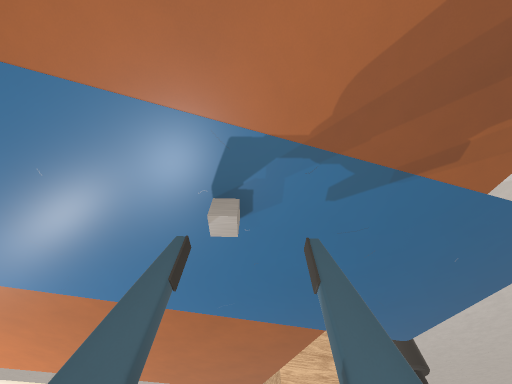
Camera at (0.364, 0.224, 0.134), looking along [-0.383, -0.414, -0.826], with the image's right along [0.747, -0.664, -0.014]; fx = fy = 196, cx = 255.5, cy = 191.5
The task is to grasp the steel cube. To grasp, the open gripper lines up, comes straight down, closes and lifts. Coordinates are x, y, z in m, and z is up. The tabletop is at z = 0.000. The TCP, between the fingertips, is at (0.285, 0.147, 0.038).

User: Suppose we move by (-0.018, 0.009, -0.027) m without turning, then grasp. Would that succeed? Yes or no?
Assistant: Yes

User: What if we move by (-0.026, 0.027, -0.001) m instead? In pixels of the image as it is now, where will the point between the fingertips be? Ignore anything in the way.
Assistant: (195, 238)

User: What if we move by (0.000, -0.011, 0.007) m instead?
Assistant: (257, 257)

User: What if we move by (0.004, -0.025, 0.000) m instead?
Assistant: (273, 256)

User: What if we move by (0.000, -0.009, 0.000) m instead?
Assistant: (256, 248)
